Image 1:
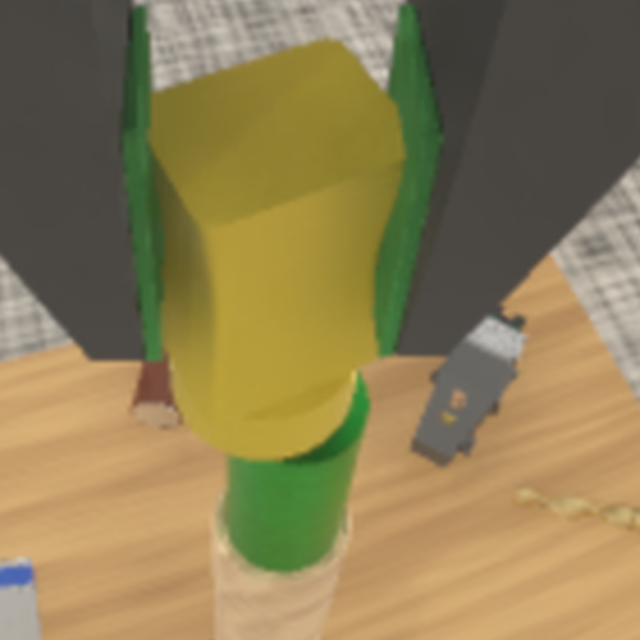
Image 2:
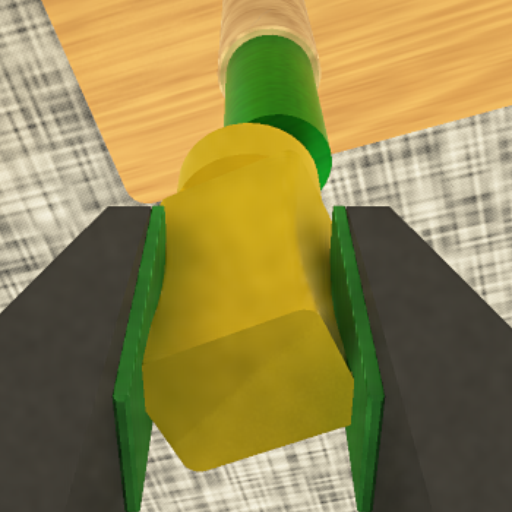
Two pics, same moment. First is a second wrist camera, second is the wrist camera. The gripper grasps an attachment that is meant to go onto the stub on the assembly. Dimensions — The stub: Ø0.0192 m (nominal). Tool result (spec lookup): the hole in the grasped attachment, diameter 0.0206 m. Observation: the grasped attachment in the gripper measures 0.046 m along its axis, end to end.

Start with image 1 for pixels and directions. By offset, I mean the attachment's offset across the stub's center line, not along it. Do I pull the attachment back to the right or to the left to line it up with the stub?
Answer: right

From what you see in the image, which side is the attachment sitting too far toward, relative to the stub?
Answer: The left

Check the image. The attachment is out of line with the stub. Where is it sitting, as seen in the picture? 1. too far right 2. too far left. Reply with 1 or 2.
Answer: 2

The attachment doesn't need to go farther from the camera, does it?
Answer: Yes, it does.

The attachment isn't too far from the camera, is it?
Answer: No, it isn't.

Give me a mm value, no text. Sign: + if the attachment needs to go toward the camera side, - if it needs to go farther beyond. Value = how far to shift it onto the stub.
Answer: -1.1
